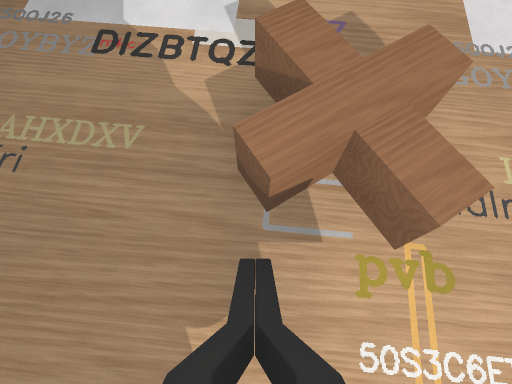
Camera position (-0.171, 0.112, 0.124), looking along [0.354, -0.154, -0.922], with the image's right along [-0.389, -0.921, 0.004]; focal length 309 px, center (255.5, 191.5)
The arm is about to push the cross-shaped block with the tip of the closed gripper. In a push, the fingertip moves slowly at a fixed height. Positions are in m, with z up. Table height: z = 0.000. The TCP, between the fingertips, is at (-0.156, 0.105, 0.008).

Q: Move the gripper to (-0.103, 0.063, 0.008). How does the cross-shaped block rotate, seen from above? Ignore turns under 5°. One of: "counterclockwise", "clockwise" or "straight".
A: clockwise
